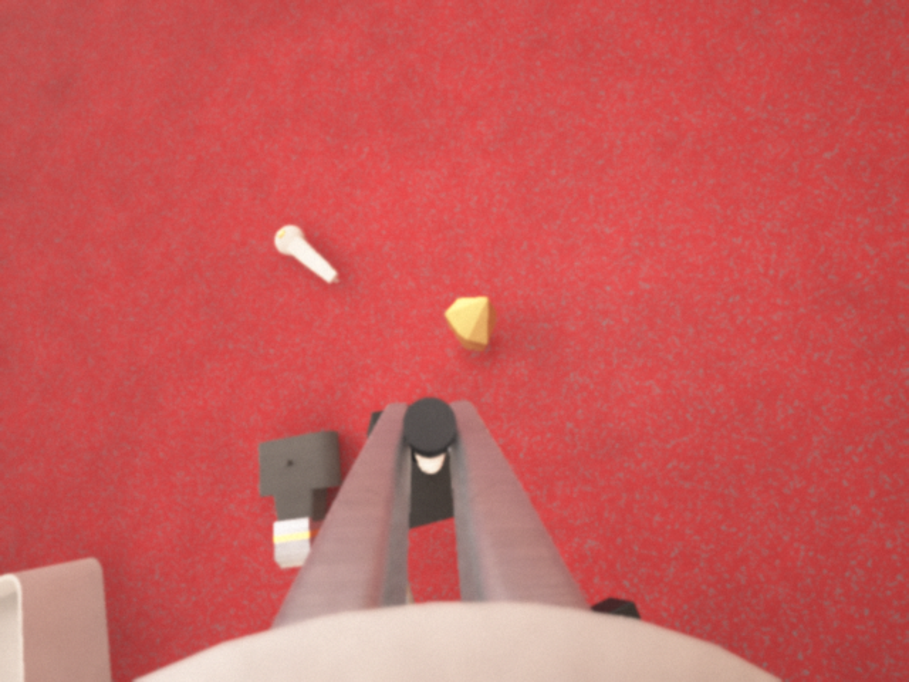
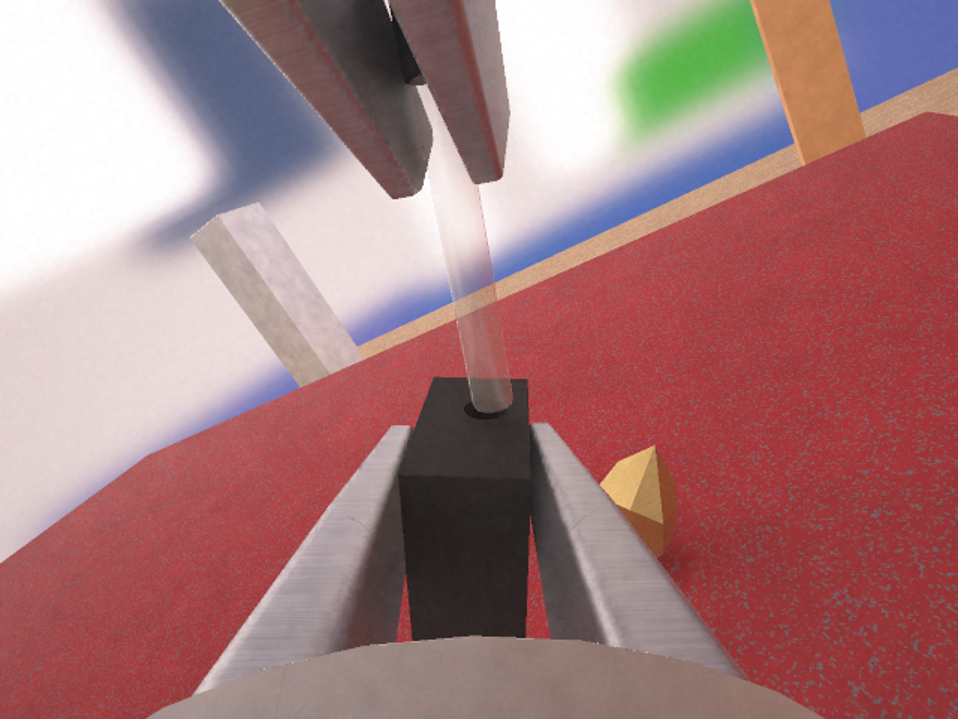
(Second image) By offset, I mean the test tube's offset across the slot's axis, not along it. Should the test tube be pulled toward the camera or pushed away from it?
pushed

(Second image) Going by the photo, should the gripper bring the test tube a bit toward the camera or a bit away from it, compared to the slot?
A bit away from the camera, 4.6 mm.

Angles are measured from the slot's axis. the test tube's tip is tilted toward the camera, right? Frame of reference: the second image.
yes

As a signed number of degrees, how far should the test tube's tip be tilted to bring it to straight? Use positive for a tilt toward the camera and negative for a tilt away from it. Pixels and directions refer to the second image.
-2.3°

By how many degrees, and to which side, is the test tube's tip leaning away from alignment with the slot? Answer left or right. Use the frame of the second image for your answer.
9.2 degrees, right

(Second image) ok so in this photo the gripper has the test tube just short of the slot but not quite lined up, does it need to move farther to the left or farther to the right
farther to the left

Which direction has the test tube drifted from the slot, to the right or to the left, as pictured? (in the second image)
It has drifted to the right.

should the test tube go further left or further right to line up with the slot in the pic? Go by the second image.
further left
